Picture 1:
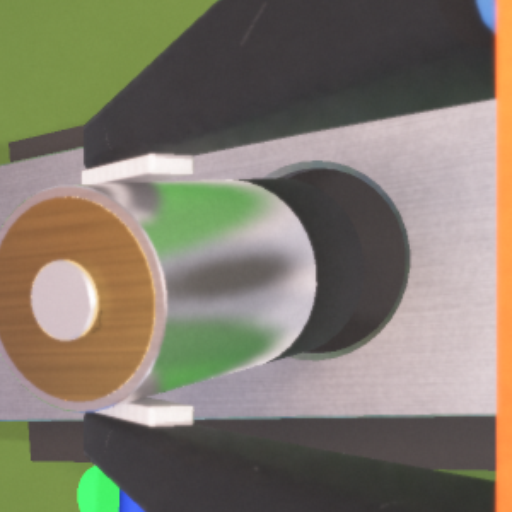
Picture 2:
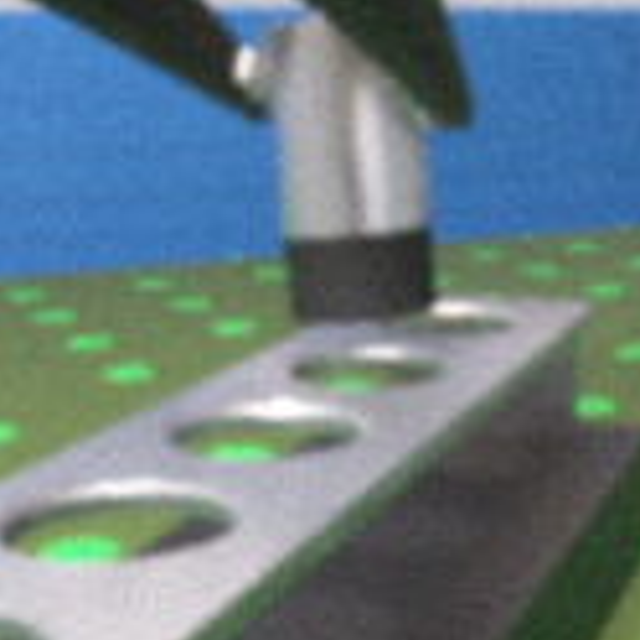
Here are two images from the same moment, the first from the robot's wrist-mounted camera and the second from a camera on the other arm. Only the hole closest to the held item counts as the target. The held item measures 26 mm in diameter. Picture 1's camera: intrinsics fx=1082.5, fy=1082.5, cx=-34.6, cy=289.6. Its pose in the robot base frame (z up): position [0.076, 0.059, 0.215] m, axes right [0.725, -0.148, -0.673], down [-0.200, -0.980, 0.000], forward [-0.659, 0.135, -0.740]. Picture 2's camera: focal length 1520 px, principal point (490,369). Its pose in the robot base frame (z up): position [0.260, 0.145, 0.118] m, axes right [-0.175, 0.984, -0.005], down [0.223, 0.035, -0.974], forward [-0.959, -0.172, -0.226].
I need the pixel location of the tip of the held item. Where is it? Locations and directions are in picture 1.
(279,266)
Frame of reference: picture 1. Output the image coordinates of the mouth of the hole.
(308,260)
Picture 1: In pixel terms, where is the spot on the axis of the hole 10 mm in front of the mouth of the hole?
(278,259)
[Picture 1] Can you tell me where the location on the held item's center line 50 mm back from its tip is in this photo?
(67,299)
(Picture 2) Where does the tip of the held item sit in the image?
(364,314)
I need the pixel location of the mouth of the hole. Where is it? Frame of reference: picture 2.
(370,367)
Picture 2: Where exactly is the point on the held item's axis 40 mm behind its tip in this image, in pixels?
(342,81)
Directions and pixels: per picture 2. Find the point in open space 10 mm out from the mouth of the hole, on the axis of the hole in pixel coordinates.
(369,311)
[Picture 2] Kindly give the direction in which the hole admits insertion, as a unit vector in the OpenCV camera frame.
[0.00, 0.97, 0.23]
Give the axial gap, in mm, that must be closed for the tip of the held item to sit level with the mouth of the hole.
9.3 mm
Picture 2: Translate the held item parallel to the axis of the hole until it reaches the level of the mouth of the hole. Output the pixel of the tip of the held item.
(366,366)
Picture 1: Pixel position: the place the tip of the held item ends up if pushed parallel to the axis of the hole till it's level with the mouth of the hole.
(306,267)
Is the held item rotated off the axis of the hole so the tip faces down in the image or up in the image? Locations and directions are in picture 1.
up
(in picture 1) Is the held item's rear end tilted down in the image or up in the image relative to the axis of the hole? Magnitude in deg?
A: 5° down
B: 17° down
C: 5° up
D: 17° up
A
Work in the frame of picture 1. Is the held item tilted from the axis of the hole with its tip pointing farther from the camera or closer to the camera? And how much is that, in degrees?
closer, 1°
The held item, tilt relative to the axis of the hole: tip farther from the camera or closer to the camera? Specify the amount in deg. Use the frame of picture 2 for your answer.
closer, 4°
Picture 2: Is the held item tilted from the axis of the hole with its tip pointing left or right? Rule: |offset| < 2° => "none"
right
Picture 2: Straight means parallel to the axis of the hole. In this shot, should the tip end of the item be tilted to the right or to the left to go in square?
It should be tilted to the left.
